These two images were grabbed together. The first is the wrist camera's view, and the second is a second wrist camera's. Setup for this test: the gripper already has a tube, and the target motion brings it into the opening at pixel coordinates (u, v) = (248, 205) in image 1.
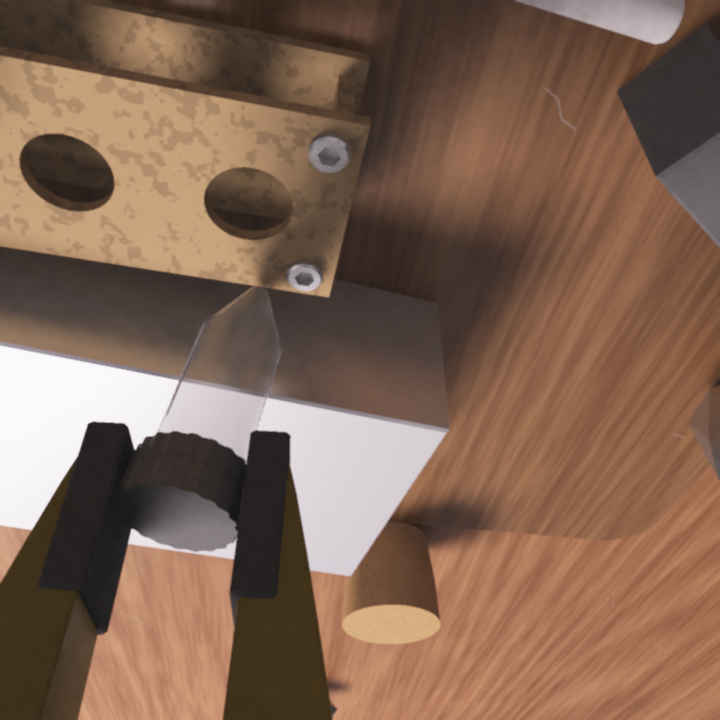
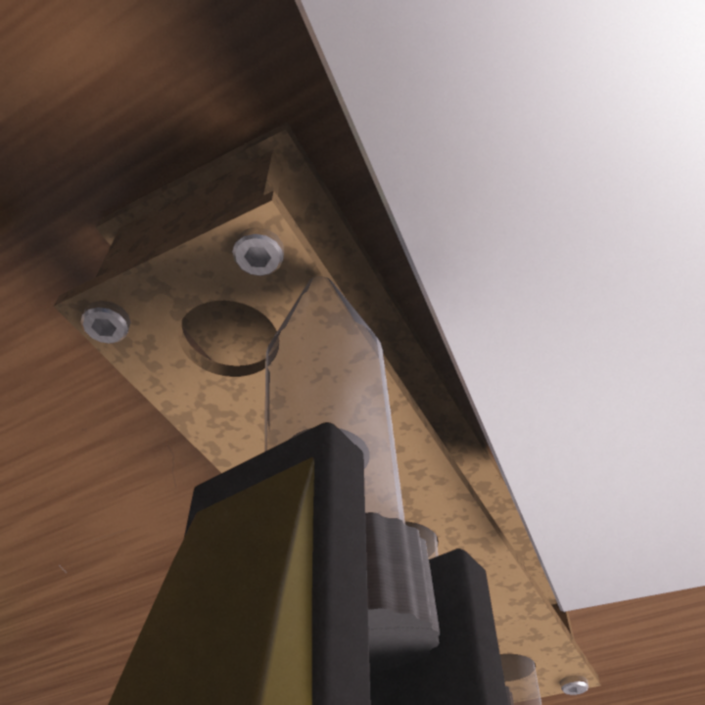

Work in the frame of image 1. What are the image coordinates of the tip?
(259, 293)
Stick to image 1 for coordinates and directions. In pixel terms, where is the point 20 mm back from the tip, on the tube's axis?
(230, 371)
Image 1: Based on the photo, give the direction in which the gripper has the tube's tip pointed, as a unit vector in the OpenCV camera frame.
[0.15, -0.72, 0.68]
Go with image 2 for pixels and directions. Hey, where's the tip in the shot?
(320, 285)
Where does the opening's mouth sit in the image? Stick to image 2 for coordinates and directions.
(229, 340)
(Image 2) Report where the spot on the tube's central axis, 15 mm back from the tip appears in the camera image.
(324, 368)
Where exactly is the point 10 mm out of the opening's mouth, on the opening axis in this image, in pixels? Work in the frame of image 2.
(219, 386)
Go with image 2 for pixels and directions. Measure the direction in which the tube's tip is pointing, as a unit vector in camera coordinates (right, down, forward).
[-0.07, -0.74, 0.67]
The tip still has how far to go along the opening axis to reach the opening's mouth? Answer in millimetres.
2.2 mm
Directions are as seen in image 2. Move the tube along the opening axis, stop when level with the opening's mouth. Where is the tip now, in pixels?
(320, 276)
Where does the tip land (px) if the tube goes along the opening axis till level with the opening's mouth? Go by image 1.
(260, 285)
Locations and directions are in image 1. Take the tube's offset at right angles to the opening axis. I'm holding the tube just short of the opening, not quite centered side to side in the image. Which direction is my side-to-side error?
Rightward.
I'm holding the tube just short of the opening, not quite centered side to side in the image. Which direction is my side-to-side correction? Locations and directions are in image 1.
Leftward.
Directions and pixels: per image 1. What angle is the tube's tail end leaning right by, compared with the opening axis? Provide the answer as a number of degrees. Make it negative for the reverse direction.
-8
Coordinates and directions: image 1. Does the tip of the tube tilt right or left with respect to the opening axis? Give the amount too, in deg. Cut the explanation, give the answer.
8 deg right
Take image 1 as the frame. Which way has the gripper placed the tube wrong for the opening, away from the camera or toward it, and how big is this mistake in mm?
Away from the camera, 18.1 mm.
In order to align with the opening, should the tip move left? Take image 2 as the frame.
yes
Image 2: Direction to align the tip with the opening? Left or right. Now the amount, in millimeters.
11.8 mm left
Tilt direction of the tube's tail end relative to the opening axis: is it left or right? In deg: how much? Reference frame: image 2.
6 deg right
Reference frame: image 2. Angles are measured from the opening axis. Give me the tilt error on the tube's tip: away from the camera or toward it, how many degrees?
Toward the camera, 6°
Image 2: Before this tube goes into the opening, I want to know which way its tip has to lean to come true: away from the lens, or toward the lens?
Away from the lens
